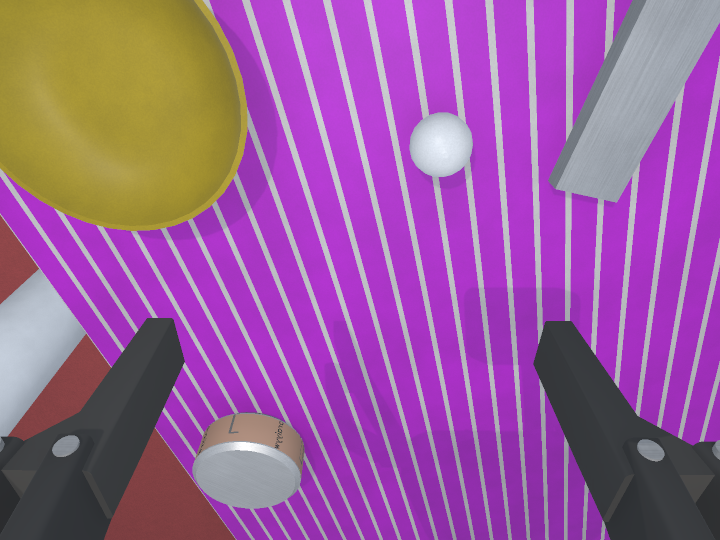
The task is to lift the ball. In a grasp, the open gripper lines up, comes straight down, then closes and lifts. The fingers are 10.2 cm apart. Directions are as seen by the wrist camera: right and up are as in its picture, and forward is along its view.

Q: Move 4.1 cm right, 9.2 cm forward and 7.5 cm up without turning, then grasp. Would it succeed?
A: No.

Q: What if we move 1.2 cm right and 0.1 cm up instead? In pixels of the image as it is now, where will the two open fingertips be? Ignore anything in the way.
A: (220, 336) and (579, 339)

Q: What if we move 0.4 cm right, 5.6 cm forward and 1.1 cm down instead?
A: (243, 346) and (495, 348)

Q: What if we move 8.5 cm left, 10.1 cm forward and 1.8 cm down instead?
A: (88, 345) and (291, 346)

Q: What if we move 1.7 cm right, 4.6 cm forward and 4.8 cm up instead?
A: (269, 198) and (535, 200)

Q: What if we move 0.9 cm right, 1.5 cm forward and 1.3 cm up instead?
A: (225, 292) and (547, 294)

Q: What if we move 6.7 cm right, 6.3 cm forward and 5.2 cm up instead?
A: (398, 194) and (640, 196)

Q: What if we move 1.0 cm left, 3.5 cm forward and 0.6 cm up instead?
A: (189, 309) and (472, 311)
